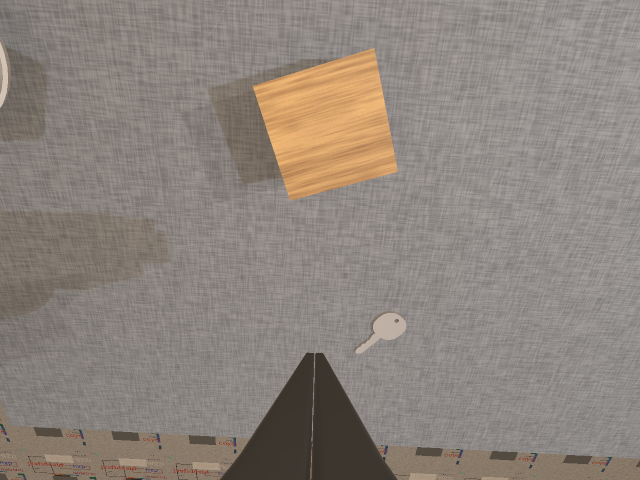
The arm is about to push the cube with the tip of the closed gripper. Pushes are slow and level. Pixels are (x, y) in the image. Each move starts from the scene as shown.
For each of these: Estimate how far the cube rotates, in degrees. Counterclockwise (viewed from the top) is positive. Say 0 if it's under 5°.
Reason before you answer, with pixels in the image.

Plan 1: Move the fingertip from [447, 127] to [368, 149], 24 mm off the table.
Center of mass: [327, 124]
Looking along the push, its line passes 22 mm left of the center of mass.
Pushing on the left turns it clockwise.
Answer: -24

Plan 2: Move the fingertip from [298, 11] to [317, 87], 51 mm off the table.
Center of mass: [327, 124]
The line of the push goes through the center of mass.
That leaves almost no lever to turn it.
Answer: 0
